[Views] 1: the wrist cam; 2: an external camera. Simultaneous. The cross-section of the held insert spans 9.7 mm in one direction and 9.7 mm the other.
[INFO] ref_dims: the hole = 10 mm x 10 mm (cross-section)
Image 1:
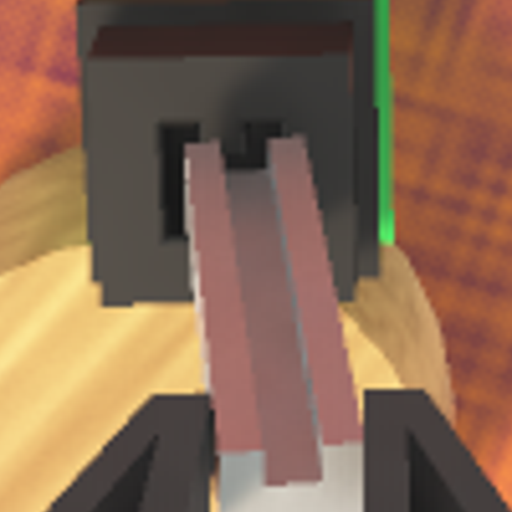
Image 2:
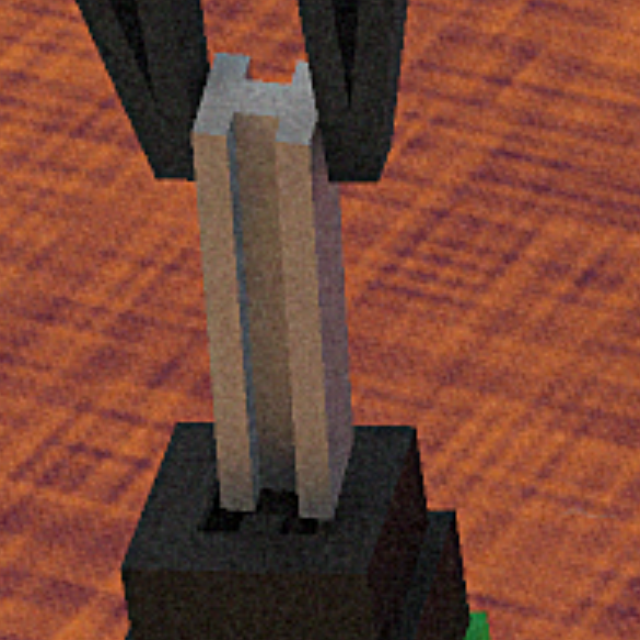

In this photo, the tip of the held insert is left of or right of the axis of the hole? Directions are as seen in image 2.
Right

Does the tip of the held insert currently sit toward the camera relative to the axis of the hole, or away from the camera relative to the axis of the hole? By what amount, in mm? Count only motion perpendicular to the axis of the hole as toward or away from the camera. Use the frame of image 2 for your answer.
1 mm toward

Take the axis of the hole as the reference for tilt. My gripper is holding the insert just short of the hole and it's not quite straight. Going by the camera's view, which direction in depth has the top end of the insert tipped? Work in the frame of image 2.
Toward the camera

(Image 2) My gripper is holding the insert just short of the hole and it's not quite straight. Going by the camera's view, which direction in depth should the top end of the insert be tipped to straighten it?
Away from the camera

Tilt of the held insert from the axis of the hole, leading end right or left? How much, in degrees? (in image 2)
3° left

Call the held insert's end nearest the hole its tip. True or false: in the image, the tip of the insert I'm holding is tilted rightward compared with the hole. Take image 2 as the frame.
False
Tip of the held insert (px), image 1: (245, 192)
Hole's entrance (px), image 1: (223, 182)
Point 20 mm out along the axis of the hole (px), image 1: (208, 266)
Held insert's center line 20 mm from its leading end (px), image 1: (265, 317)
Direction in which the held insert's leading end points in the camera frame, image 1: [-0.15, -0.44, 0.88]
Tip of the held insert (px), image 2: (287, 473)
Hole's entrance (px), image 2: (269, 496)
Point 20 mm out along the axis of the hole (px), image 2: (240, 307)
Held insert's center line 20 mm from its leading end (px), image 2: (276, 310)
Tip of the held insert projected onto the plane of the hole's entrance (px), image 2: (291, 497)
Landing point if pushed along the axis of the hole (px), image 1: (247, 182)
